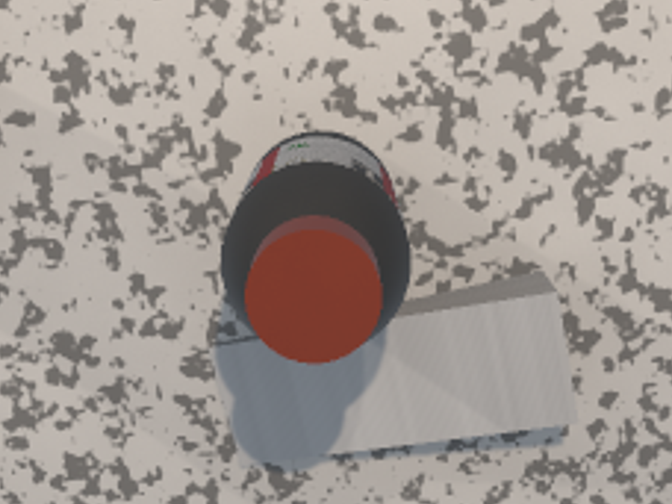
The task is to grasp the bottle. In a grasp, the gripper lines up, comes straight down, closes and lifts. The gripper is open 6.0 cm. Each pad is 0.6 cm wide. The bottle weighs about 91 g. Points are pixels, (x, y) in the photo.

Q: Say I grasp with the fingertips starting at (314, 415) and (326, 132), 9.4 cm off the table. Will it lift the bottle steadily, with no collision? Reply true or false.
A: true
